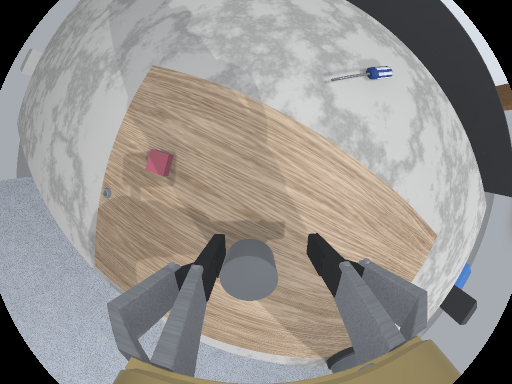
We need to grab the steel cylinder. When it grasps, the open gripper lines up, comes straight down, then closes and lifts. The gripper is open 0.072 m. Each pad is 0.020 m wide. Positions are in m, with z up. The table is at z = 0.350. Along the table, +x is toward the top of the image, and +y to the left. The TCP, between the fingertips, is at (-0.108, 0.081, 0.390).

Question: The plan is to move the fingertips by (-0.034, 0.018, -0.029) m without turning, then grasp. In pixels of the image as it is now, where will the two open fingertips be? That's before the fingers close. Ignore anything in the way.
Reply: (216, 259) and (281, 260)

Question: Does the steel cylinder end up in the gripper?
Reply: Yes
